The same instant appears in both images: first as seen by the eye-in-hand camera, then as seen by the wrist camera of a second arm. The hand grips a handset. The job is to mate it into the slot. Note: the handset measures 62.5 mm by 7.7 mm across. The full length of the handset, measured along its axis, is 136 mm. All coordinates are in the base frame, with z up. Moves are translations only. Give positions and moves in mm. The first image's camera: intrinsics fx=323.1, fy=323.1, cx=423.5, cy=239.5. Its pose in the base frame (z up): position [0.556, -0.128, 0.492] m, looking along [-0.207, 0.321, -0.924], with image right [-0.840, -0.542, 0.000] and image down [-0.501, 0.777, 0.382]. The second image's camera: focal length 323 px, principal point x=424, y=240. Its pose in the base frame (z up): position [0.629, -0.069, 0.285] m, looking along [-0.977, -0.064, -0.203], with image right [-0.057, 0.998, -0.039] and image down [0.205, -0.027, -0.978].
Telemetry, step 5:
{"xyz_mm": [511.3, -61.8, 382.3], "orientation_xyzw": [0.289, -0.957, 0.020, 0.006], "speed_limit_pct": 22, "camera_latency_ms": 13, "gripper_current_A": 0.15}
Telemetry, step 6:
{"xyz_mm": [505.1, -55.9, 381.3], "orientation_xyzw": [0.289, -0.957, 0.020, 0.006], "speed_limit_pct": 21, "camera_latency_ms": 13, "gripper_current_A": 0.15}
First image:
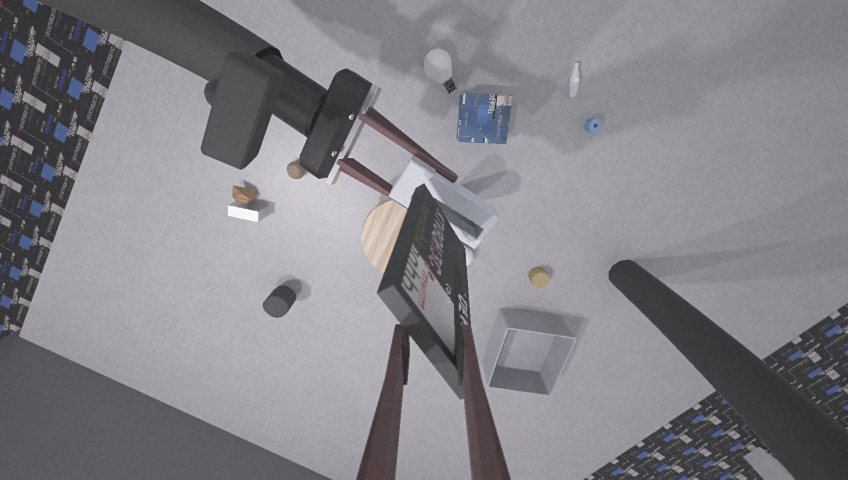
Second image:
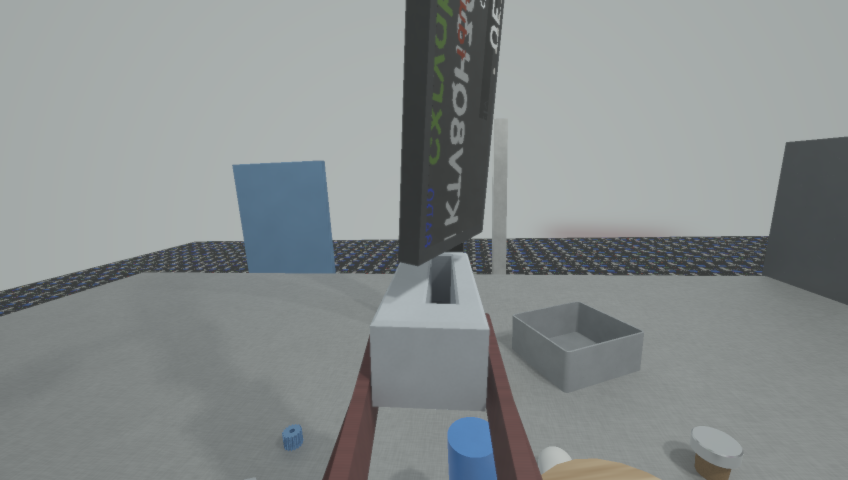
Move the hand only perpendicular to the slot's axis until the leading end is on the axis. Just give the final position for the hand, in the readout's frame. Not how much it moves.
[499.8, -58.6, 381.4]
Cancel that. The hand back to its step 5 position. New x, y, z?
[511.3, -61.8, 382.3]
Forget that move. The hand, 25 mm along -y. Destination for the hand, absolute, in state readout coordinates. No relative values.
[505.1, -80.9, 381.3]
